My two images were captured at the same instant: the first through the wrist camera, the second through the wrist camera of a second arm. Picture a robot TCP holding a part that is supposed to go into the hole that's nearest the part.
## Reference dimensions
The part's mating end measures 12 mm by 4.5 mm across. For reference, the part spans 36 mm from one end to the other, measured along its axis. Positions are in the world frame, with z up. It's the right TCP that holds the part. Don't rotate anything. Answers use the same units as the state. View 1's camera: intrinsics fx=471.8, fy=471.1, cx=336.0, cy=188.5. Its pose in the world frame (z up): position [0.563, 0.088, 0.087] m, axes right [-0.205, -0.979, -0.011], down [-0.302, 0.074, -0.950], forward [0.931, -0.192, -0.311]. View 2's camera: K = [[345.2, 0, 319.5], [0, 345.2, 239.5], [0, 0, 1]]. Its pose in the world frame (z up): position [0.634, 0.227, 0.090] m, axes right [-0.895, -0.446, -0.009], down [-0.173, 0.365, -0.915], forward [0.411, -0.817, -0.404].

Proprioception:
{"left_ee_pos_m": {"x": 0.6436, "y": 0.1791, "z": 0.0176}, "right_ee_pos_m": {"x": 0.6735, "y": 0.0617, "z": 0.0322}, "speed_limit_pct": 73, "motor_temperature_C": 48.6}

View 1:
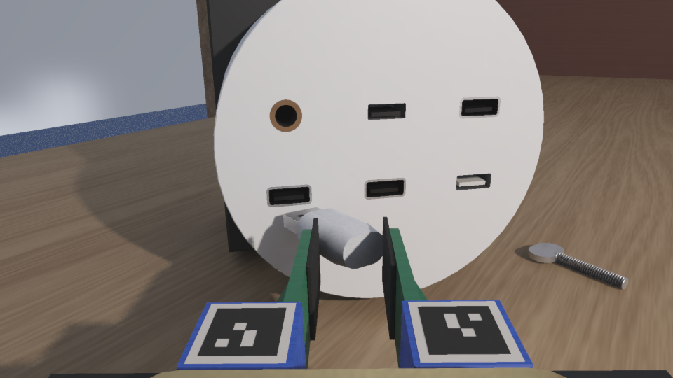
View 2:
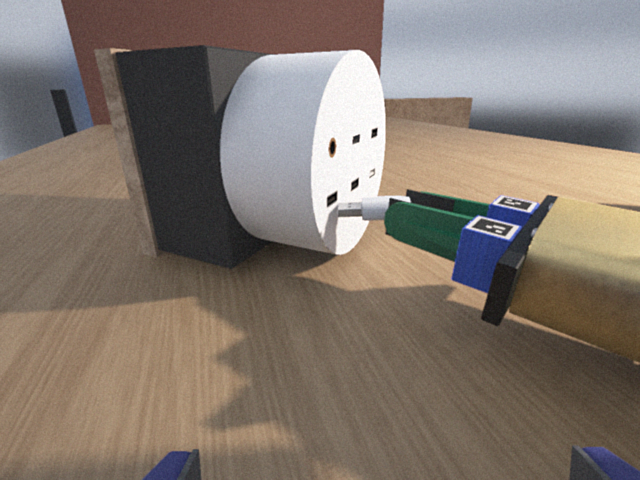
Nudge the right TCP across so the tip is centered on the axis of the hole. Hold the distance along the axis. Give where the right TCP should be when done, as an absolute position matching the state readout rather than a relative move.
{"x": 0.6735, "y": 0.0647, "z": 0.0387}
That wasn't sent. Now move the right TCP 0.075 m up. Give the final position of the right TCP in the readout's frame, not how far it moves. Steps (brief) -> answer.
Now at {"x": 0.6735, "y": 0.0617, "z": 0.0322}
Move by {"x": 0.0000, "y": 0.0000, "z": 0.0750}
x: 0.6735 + 0.0000 = 0.6735
y: 0.0617 + 0.0000 = 0.0617
z: 0.0322 + 0.0750 = 0.1072
So: {"x": 0.6735, "y": 0.0617, "z": 0.1072}
